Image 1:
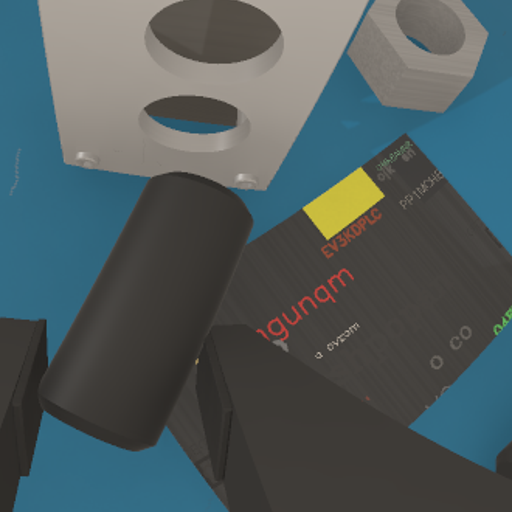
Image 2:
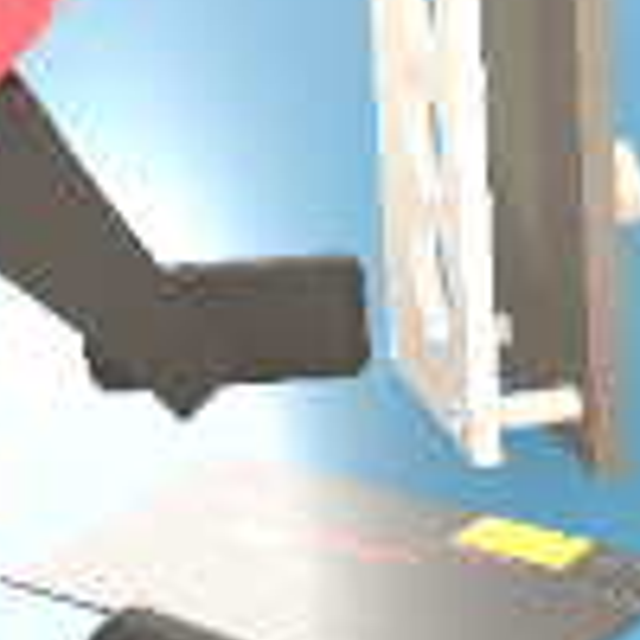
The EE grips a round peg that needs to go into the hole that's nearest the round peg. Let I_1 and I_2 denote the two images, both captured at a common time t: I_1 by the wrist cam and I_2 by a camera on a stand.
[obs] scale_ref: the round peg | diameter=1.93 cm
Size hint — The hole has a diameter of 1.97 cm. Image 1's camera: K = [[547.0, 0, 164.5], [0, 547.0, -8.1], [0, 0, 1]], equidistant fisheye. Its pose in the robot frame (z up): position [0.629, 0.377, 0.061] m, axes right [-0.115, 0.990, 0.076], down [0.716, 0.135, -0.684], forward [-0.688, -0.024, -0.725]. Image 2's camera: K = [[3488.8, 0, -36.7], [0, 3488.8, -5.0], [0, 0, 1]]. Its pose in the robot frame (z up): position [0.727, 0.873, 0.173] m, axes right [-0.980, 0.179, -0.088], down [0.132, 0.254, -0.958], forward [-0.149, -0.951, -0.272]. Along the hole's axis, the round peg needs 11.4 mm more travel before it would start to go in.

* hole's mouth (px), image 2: (430, 275)
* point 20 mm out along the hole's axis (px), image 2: (305, 294)
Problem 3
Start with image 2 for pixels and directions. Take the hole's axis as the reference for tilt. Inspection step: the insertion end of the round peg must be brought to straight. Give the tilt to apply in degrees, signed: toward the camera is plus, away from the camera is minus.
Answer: -16.6°
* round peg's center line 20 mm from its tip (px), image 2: (236, 322)
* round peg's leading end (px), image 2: (366, 313)
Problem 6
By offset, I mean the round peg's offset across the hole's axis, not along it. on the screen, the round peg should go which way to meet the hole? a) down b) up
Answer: b
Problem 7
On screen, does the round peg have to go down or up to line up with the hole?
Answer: Up
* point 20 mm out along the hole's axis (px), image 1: (183, 234)
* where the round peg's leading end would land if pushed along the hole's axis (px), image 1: (208, 137)
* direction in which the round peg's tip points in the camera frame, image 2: [0.99, -0.08, -0.15]
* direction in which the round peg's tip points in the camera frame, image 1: [0.40, -0.66, 0.63]
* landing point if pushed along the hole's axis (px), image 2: (437, 303)
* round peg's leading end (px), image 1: (203, 196)
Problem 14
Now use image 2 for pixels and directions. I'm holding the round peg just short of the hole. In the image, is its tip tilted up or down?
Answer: Down
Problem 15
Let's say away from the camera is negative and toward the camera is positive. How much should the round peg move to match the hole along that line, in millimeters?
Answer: -2 mm
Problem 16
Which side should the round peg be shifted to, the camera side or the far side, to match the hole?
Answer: The far side, 2 mm.
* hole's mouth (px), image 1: (194, 126)
